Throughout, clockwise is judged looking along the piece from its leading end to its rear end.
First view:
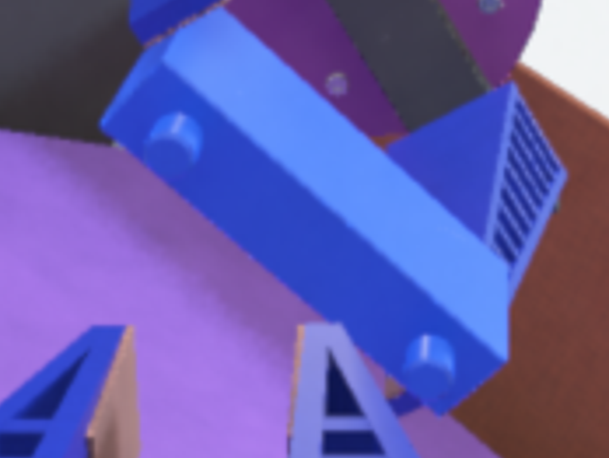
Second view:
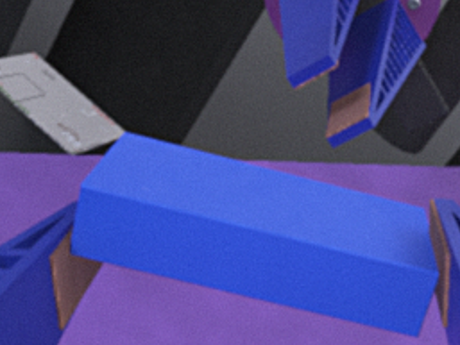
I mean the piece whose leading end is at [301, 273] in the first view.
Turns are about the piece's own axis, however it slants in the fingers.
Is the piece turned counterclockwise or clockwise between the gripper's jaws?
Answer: Counterclockwise
